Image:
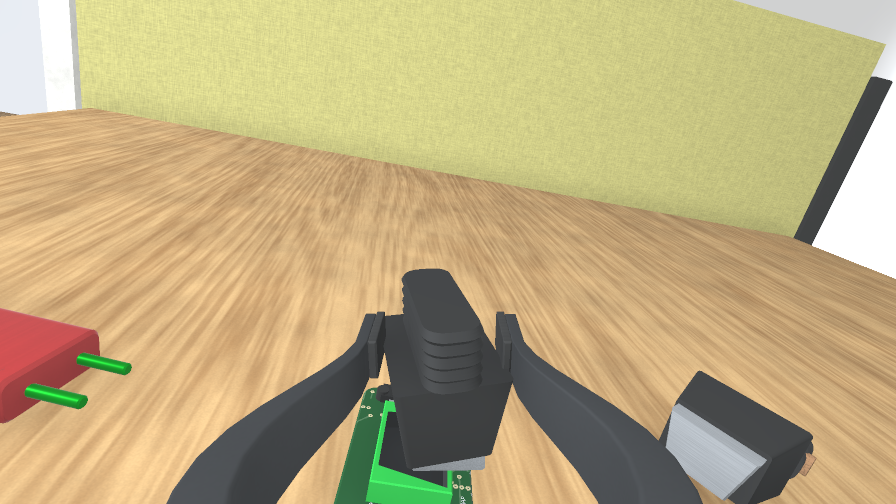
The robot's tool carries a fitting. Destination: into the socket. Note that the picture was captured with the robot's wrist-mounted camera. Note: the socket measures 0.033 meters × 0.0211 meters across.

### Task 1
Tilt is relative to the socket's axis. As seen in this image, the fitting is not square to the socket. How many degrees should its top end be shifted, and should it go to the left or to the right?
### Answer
11 degrees, to the right
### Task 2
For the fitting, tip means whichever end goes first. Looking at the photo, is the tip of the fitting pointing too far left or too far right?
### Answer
It's pointing too far right.
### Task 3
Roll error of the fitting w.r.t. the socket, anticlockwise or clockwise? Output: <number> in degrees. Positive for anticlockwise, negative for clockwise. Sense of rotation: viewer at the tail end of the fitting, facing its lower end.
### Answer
+13
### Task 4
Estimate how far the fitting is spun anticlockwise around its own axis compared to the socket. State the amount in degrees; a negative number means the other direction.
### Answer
+13
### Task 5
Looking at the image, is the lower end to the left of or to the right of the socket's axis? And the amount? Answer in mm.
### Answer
7 mm right
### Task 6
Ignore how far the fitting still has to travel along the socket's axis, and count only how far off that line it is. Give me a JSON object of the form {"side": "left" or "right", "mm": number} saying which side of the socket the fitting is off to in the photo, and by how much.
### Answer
{"side": "right", "mm": 7}
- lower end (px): [438, 438]
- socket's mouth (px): [415, 441]
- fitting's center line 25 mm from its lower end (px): [438, 371]
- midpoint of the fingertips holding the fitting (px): [440, 327]
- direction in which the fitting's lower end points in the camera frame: [0.00, 0.95, 0.32]
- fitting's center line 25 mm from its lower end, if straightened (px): [454, 373]
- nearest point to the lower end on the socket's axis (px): [417, 431]
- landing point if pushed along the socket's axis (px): [435, 448]
